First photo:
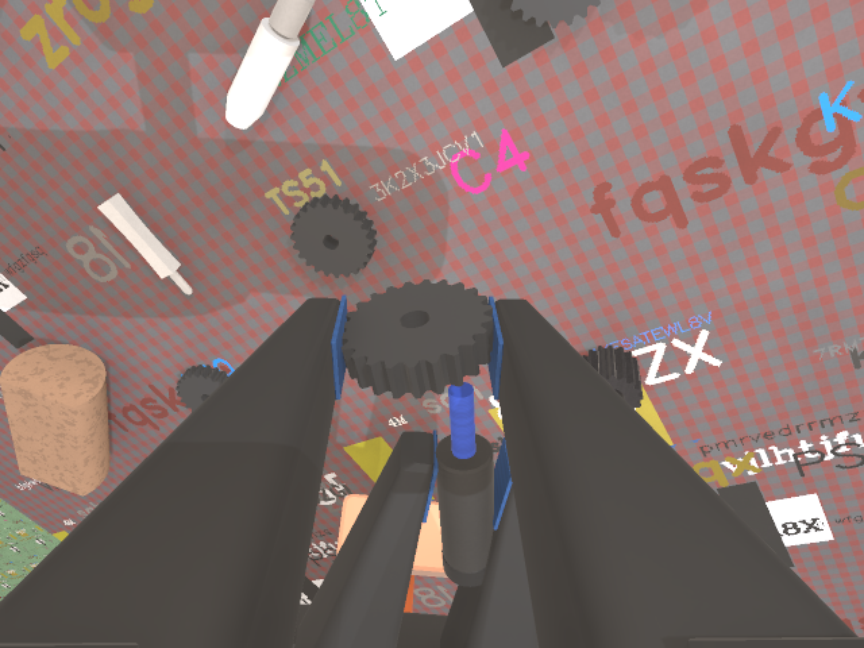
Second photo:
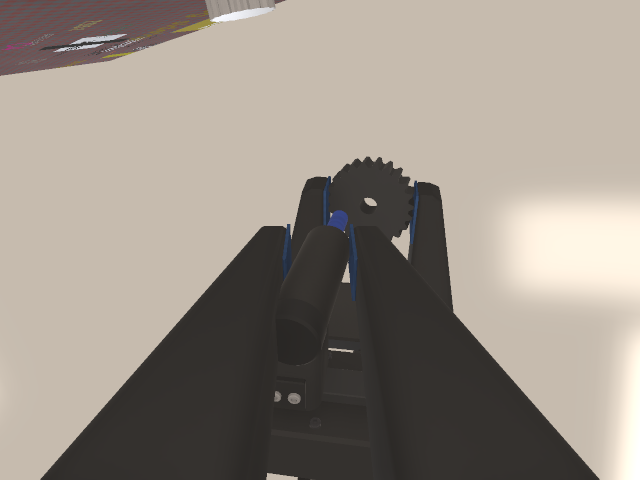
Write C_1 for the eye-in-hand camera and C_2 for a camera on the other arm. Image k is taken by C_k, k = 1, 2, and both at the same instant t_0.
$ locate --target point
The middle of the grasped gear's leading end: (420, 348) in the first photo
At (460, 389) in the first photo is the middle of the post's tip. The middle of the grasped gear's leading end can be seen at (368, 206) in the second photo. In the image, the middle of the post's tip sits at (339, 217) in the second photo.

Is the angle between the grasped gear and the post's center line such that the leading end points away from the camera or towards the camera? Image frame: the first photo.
away
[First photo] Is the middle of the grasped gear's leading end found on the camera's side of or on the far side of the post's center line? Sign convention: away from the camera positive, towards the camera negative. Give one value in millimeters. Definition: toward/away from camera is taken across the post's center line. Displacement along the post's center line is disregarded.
0
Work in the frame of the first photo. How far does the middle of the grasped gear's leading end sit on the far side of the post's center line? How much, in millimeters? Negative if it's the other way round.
0
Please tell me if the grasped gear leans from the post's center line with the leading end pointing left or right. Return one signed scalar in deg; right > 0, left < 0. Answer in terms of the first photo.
5
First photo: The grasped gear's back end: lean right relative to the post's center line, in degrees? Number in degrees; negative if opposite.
-5
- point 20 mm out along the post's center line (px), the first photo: (456, 307)
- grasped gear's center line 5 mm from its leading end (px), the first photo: (416, 327)
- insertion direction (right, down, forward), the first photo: [0.06, 0.85, 0.53]
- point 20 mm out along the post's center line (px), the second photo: (350, 192)
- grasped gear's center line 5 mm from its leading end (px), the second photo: (371, 200)
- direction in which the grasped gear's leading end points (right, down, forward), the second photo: [-0.31, 0.45, -0.84]
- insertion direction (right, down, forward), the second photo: [-0.22, 0.49, -0.84]
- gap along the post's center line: 11 mm
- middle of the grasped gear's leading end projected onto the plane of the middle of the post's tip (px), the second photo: (363, 221)
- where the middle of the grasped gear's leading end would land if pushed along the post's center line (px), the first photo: (424, 392)
